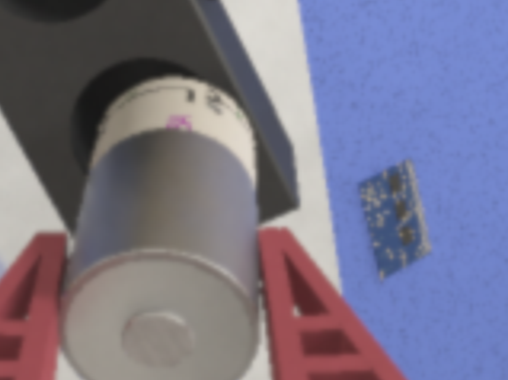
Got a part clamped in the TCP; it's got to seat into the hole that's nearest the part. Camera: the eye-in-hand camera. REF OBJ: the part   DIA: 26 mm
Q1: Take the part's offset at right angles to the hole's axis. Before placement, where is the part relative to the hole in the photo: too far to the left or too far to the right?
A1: It's too far to the right.
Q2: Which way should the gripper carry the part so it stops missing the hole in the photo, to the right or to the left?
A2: It should carry it to the left.
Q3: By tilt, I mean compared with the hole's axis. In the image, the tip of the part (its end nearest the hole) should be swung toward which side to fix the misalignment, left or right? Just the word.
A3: right
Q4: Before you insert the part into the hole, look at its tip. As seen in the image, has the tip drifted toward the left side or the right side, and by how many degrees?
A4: The left side, 3 degrees
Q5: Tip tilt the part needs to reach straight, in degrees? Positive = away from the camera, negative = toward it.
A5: +8°
